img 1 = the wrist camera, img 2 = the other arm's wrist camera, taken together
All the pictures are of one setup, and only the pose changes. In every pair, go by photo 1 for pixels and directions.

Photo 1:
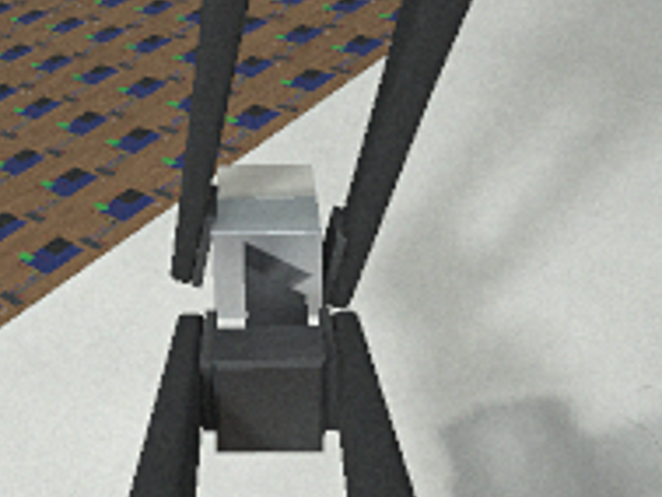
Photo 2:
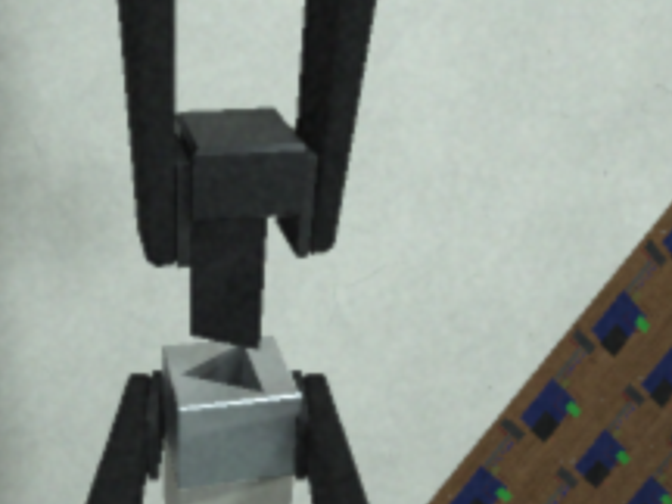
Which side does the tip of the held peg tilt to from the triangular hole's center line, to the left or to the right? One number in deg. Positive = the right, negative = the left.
0
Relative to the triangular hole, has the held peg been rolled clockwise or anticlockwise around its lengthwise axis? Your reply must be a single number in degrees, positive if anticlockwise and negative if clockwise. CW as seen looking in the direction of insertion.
0
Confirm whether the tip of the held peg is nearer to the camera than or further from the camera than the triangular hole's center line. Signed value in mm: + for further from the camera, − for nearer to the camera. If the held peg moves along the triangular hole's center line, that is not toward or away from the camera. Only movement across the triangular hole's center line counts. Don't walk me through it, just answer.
0.0
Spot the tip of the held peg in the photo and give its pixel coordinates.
(267, 295)
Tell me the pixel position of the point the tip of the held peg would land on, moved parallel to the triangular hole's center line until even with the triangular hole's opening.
(267, 276)

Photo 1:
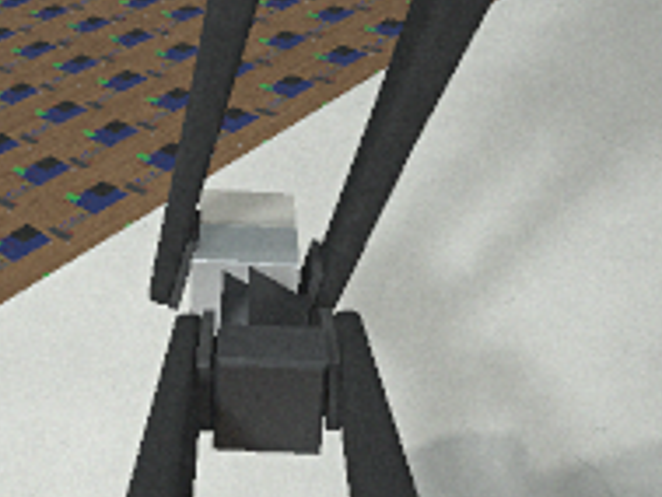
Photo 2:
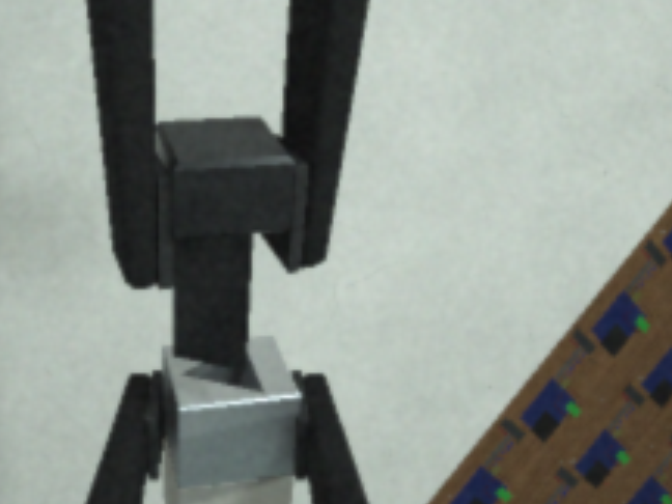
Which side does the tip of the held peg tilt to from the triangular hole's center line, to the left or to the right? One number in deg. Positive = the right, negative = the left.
0
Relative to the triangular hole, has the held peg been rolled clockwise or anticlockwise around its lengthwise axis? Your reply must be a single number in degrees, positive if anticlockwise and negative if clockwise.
0
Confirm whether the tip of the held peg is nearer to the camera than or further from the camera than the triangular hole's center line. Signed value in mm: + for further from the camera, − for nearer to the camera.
-7.9
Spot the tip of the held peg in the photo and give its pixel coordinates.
(266, 296)
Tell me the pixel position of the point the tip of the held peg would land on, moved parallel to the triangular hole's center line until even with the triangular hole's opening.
(266, 274)

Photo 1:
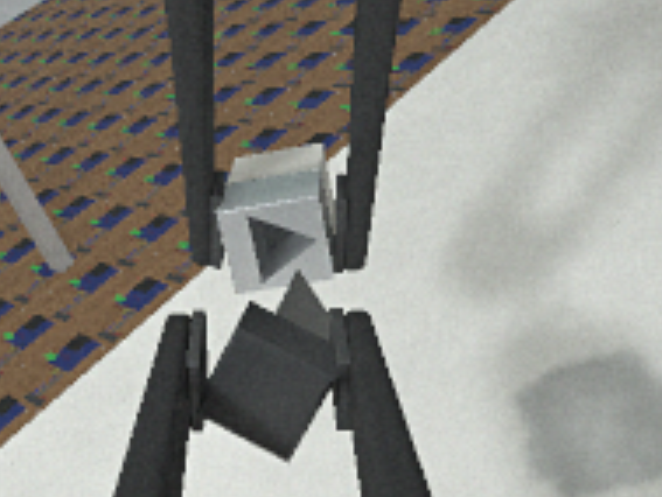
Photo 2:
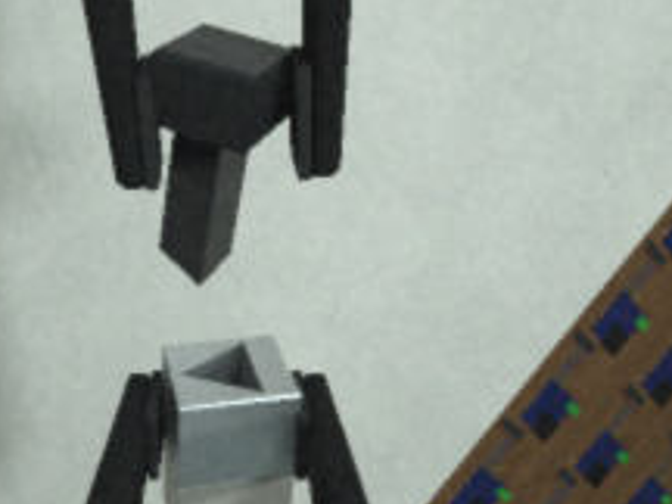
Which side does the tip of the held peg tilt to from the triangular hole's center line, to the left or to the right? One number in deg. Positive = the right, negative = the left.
+7
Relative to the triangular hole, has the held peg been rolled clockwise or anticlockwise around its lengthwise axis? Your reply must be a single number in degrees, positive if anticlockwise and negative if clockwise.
-36
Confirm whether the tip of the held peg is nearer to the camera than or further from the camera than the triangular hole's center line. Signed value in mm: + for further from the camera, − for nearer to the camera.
+2.9
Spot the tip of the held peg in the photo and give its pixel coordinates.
(300, 304)
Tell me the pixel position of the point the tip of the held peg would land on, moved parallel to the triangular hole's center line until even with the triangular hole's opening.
(305, 262)
